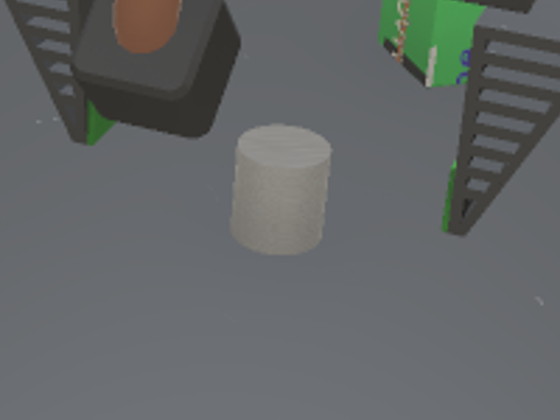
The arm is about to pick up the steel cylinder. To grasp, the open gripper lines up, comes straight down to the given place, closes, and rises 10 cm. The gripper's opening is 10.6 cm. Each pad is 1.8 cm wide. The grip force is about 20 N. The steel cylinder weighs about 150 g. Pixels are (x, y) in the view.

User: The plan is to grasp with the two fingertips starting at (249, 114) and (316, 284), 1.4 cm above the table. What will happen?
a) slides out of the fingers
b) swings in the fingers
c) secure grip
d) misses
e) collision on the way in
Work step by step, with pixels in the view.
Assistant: Way in: clear.
The fingers overlap it by 1.6 cm from their tips.
Width at the pads: 2.8 cm
Once gripped, the pads press on it head-on.
Weight: about 150 g
Center of mass: (280, 189), 0.0 cm horizontally from the middle of where it's gripped
The pads can hold that.
Answer: c
